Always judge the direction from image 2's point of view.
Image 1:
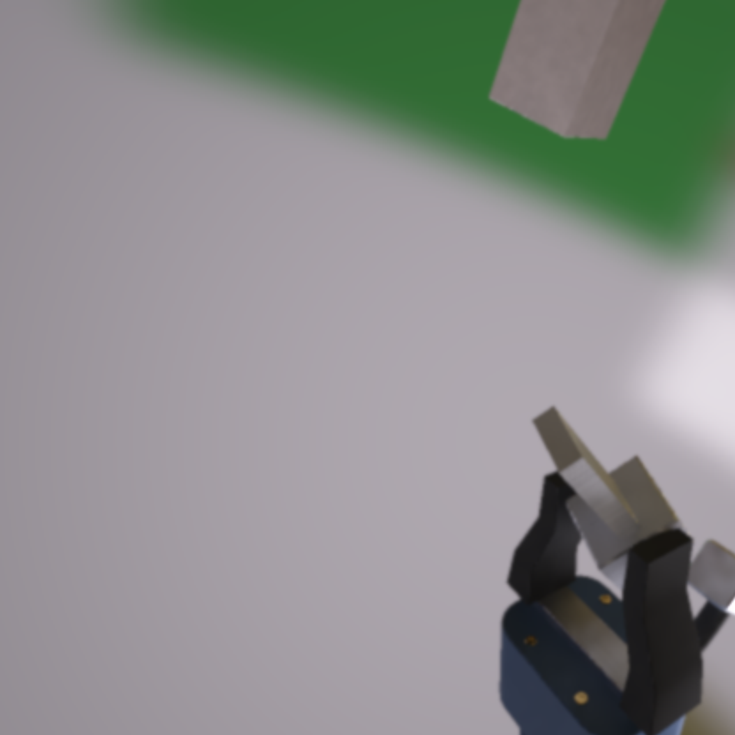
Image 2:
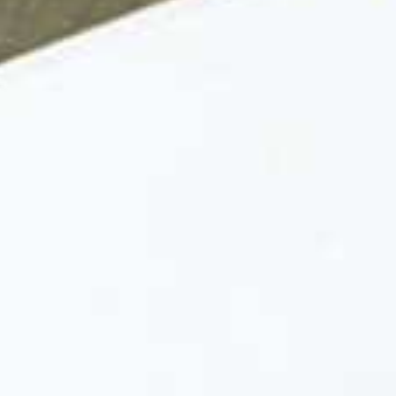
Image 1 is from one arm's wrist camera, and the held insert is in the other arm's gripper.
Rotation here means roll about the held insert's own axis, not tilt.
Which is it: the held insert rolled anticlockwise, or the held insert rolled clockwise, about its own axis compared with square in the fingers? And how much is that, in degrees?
18° anticlockwise

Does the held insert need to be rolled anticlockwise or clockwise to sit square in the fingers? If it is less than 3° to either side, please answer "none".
Clockwise
